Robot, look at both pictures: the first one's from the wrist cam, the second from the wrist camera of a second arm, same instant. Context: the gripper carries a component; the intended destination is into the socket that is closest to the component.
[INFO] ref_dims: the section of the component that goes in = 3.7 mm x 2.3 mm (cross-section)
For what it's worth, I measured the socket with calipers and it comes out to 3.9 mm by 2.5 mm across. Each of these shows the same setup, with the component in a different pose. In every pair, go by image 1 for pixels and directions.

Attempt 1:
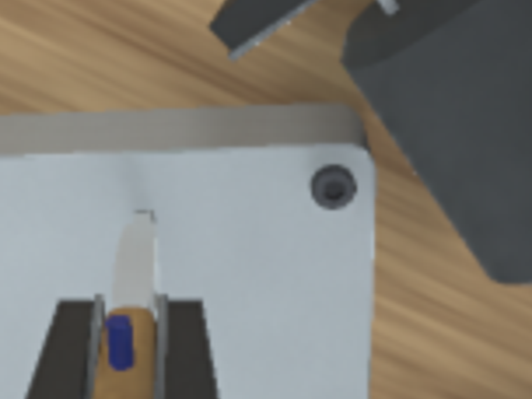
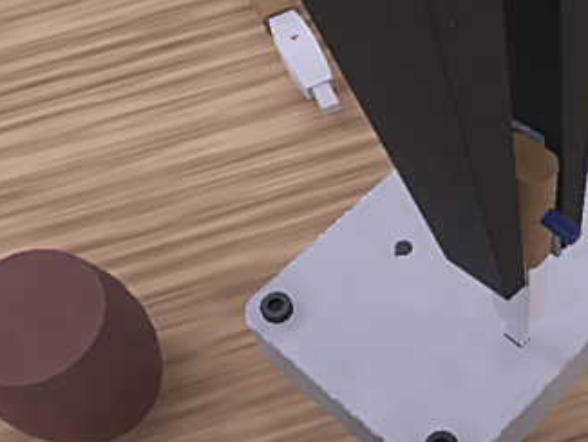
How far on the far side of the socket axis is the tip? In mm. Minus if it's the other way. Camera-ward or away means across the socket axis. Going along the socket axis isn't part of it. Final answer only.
0
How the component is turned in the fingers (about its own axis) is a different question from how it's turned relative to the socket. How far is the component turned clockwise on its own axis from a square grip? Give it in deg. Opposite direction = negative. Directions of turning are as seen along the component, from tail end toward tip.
-2

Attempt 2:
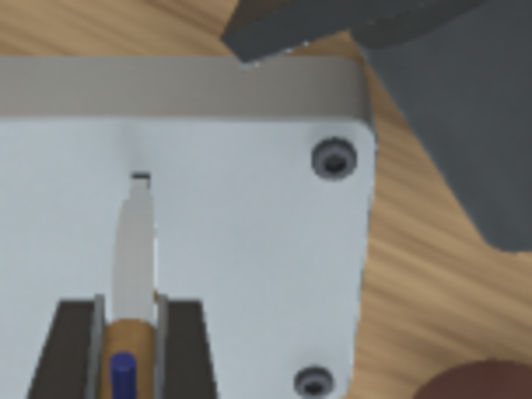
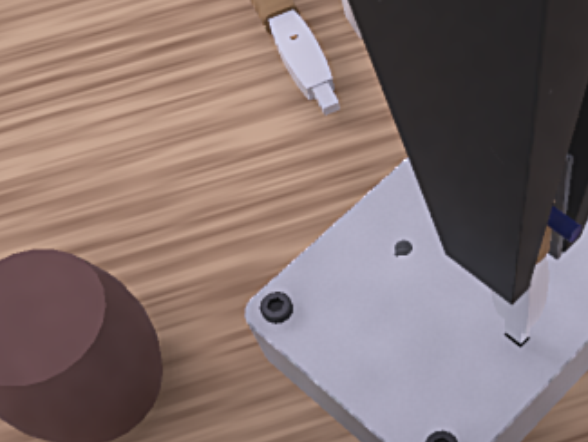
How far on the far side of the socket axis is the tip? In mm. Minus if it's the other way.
0
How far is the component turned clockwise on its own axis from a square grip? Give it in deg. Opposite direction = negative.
0

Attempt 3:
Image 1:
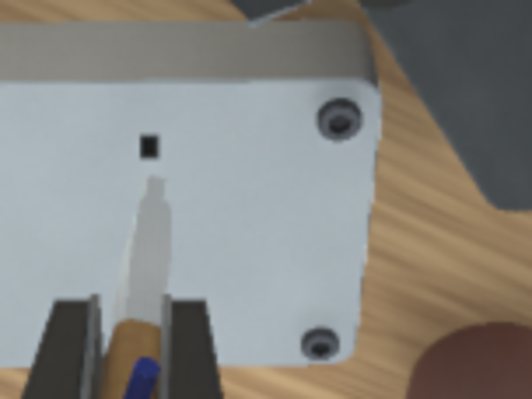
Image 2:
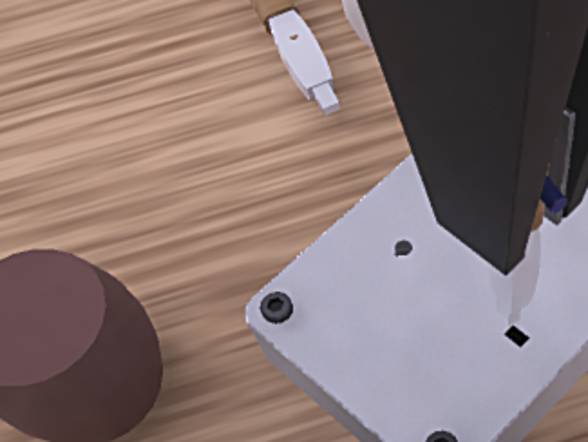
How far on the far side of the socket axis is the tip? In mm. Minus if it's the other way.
2
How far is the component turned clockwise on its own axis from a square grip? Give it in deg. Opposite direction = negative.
16
